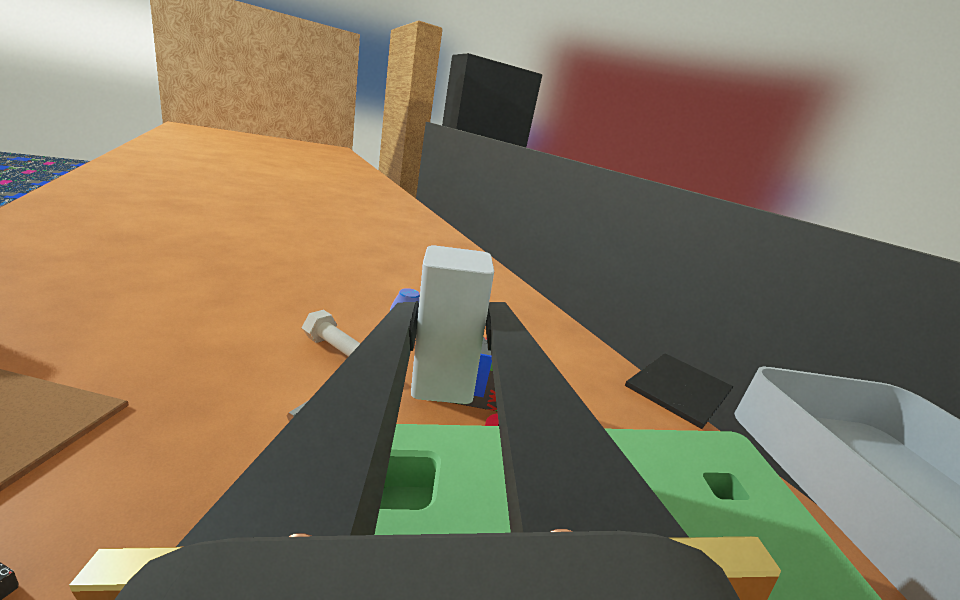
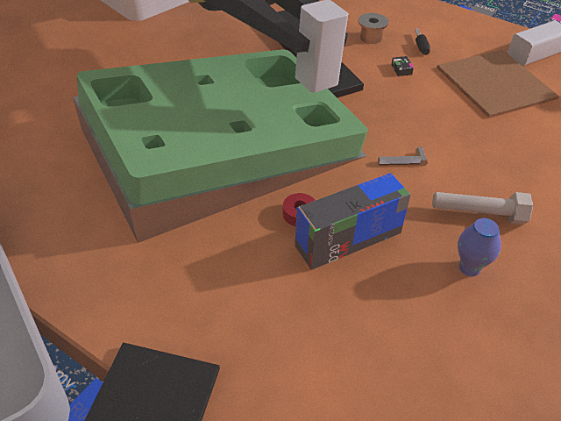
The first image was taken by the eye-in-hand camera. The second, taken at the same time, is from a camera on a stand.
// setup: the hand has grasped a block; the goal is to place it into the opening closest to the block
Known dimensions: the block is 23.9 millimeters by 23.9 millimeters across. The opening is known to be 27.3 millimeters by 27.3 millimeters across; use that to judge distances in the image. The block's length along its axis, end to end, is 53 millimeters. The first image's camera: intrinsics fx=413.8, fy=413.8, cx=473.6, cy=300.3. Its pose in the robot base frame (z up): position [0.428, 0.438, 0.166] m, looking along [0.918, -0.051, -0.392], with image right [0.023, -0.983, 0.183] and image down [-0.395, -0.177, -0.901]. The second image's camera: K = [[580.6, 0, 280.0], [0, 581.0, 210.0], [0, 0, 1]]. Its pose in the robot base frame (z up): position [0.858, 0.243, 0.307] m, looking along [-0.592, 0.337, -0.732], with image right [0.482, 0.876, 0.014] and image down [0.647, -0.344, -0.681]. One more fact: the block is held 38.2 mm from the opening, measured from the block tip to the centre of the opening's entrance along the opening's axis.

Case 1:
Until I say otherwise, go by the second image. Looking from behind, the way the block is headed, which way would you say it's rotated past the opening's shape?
Counterclockwise.

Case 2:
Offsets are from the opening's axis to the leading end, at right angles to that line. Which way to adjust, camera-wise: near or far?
Far.

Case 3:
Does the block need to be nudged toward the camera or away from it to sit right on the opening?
Away from it

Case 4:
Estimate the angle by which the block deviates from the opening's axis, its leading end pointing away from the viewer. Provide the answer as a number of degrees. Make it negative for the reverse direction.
+5

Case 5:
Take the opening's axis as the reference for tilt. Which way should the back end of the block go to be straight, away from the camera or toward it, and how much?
Away from the camera, 5 degrees.

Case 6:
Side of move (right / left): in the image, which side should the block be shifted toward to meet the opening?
Right

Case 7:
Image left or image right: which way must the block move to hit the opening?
Image right

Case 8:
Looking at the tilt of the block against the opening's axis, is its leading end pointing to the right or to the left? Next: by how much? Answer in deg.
6 degrees right

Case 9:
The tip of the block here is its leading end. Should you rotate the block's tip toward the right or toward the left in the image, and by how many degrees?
Toward the left, 6°
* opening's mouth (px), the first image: (401, 477)
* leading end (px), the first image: (443, 383)
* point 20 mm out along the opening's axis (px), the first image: (398, 439)
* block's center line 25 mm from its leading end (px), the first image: (450, 328)
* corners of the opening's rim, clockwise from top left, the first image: (376, 452), (437, 453), (430, 506), (358, 504)
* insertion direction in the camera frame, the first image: [-0.01, 0.92, 0.40]
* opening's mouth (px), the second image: (316, 113)
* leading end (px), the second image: (316, 80)
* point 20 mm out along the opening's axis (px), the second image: (321, 91)
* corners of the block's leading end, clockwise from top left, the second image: (293, 76), (320, 68), (339, 84), (311, 93)
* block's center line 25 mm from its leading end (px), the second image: (320, 49)
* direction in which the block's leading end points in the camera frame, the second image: [-0.05, 0.70, 0.71]
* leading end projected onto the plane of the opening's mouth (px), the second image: (305, 125)
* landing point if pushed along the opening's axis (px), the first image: (444, 456)
